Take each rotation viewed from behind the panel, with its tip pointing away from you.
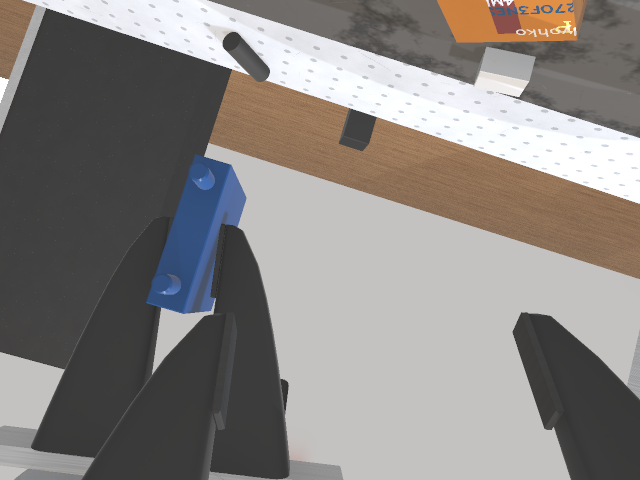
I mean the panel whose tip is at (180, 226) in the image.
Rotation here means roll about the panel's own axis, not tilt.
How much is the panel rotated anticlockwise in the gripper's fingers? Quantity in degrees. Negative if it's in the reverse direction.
9
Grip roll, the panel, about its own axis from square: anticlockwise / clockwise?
Anticlockwise
